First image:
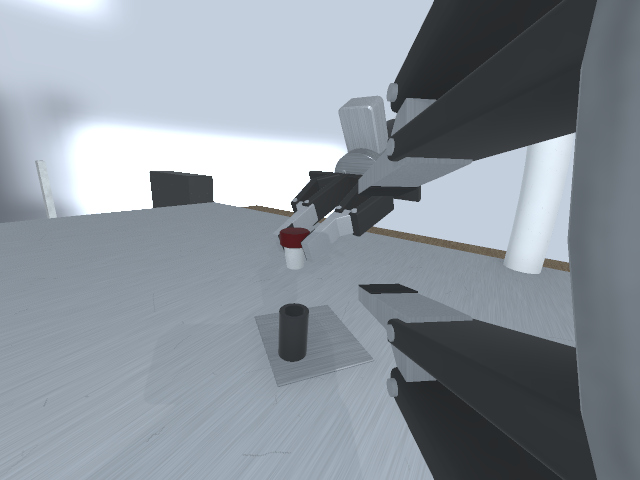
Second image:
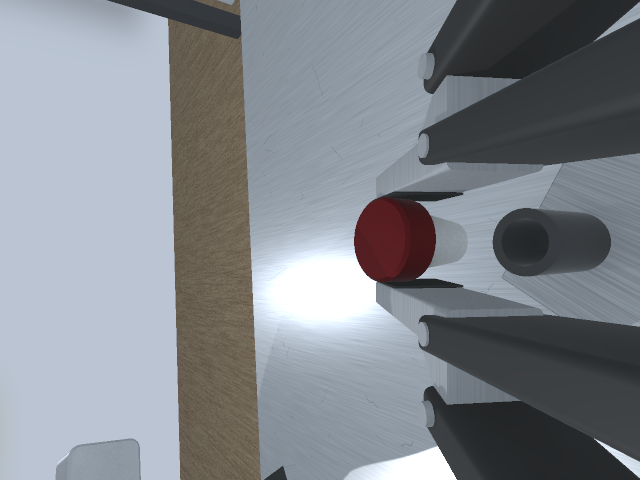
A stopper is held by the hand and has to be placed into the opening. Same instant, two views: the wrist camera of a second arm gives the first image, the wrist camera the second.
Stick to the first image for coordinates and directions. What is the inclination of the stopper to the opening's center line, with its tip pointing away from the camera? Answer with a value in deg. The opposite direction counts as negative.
0

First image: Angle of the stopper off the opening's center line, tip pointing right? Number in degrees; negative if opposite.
3

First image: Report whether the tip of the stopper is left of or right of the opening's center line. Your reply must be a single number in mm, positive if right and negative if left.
-0.9

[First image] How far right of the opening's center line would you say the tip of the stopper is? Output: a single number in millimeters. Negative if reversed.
-0.9

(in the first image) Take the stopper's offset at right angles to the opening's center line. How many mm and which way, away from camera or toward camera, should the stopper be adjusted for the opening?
0.8 mm away from the camera.

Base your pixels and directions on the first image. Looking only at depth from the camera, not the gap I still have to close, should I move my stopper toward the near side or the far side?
Toward the far side.

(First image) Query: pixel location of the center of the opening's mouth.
[294, 310]

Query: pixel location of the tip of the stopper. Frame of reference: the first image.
[295, 266]

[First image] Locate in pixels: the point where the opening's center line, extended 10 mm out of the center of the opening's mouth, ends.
[294, 300]

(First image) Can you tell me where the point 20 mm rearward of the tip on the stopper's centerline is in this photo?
[294, 243]

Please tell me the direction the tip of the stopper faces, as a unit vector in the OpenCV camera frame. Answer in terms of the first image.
[-0.02, 0.96, 0.28]

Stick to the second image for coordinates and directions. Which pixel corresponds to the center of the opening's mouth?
[524, 242]

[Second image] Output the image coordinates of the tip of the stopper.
[450, 242]

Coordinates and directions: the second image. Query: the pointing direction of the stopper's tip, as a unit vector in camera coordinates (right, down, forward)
[0.85, 0.03, 0.53]

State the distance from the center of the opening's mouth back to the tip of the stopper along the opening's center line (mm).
42.0

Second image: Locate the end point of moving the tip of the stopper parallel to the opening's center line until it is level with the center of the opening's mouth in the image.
[521, 241]

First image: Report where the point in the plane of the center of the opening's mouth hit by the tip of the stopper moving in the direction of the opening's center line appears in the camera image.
[293, 311]
